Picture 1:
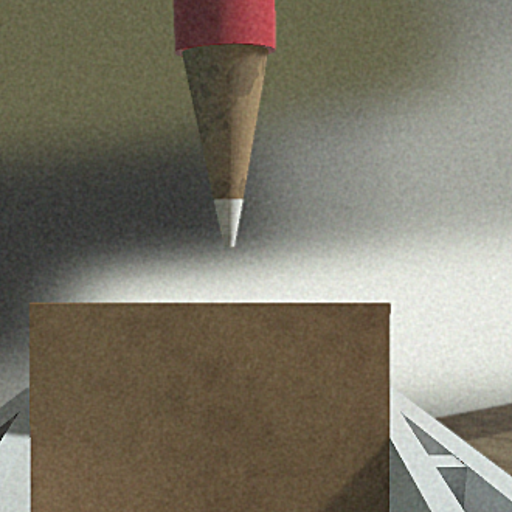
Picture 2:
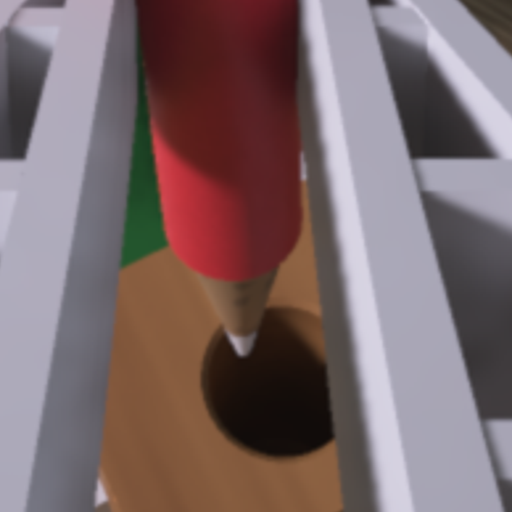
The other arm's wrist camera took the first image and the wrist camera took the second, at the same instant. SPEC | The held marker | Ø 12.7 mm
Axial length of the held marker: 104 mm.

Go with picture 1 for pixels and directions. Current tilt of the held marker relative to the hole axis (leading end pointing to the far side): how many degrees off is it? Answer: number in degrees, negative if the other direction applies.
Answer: 6.8
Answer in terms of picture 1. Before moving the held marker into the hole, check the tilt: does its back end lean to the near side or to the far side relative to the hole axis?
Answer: near side
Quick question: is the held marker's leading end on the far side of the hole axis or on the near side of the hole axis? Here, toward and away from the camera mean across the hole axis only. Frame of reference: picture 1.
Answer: near side
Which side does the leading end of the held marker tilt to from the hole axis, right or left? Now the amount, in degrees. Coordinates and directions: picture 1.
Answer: right, 1.4 degrees
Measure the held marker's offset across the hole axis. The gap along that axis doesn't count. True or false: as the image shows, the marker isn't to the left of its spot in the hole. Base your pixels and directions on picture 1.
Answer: True
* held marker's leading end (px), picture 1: (229, 246)
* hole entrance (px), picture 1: (201, 302)
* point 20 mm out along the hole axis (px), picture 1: (201, 150)
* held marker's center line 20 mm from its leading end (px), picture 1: (225, 88)
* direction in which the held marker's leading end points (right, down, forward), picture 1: [0.02, 0.99, 0.15]
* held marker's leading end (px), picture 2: (243, 349)
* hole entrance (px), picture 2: (283, 377)
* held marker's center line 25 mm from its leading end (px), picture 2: (233, 214)
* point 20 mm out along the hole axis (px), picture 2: (286, 300)
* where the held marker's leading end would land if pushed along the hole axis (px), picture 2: (244, 375)
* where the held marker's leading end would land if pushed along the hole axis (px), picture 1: (229, 302)
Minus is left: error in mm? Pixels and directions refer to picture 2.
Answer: -4 mm
